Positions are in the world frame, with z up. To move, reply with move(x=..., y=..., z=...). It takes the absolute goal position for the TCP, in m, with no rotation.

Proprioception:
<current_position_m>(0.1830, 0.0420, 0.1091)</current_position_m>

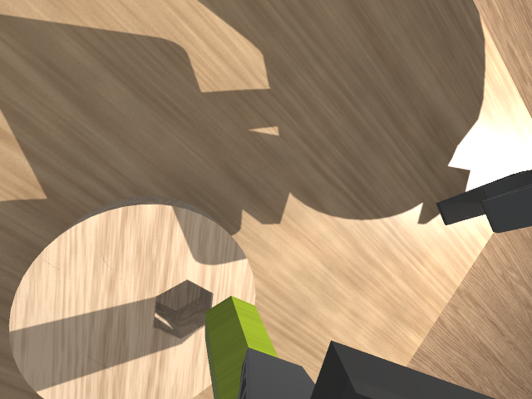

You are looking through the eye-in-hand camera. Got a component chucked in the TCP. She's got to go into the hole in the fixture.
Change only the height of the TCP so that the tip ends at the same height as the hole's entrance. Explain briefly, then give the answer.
Now at (0.1830, 0.0420, 0.1091)
Move by (0.0000, 0.0000, -0.0118)
x: 0.1830 + 0.0000 = 0.1830
y: 0.0420 + 0.0000 = 0.0420
z: 0.1091 - 0.0118 = 0.0973
So: move(x=0.1830, y=0.0420, z=0.0973)
